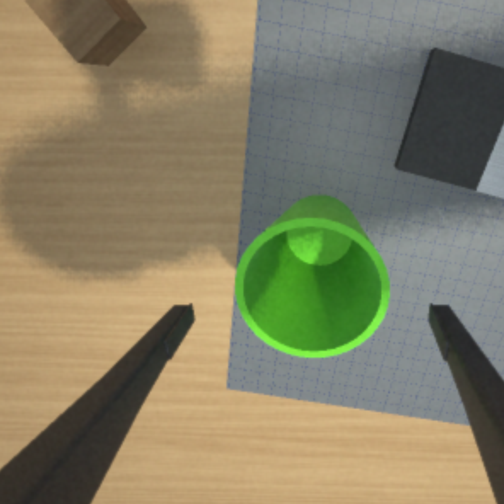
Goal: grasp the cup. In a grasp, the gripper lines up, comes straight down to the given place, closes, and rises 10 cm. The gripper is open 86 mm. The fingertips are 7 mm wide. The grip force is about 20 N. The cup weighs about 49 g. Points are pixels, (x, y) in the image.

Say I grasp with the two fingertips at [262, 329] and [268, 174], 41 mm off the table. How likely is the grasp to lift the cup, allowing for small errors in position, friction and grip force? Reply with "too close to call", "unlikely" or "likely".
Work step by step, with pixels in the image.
Way in: clear.
The fingers overlap it by 42 mm from their tips.
They meet a corner or a slope.
That's too steep for friction to hold.
Answer: unlikely
